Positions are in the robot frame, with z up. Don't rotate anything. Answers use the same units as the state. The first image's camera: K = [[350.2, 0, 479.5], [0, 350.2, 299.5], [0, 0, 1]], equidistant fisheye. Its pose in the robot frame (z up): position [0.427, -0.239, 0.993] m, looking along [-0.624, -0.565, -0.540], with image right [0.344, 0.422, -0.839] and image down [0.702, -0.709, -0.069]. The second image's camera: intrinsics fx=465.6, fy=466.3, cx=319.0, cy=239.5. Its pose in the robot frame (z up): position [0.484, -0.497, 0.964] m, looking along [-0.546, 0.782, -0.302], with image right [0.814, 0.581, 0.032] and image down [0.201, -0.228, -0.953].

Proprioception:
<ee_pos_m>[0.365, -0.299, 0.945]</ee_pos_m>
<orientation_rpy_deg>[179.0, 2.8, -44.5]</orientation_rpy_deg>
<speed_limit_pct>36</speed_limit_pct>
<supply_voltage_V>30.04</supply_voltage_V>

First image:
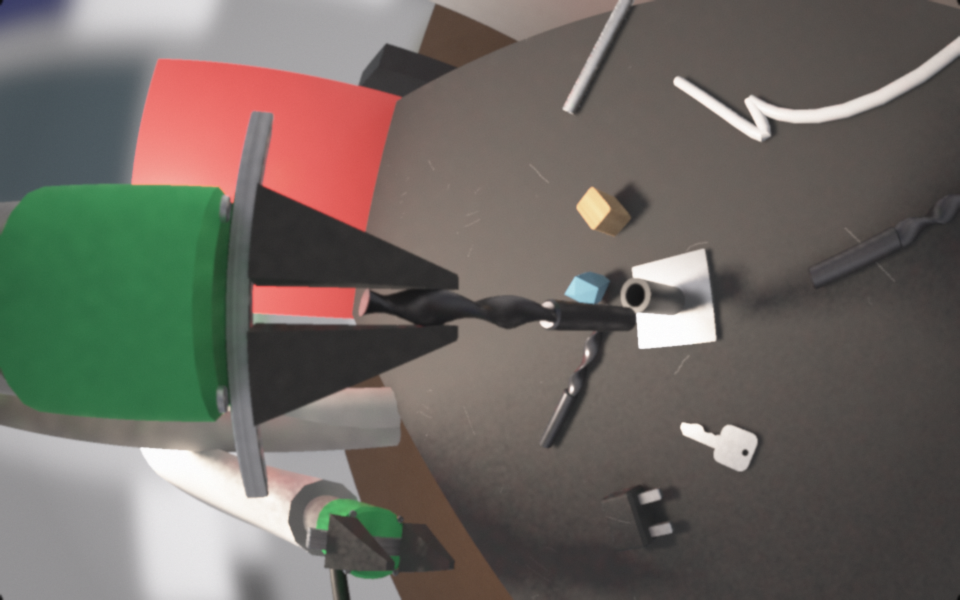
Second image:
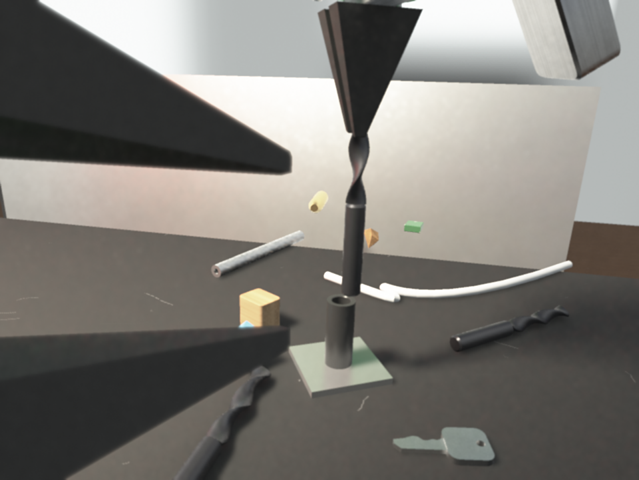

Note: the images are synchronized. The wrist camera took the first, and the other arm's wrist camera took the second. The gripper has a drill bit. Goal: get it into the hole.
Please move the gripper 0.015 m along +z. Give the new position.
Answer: [0.365, -0.299, 0.960]
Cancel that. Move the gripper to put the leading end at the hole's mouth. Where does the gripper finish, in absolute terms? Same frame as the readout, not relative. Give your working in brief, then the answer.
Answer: Now at [0.365, -0.299, 0.945]
Move by [-0.010, 0.006, -0.009]
x: 0.365 - 0.010 = 0.355
y: -0.299 + 0.006 = -0.293
z: 0.945 - 0.009 = 0.936
=> [0.355, -0.293, 0.936]
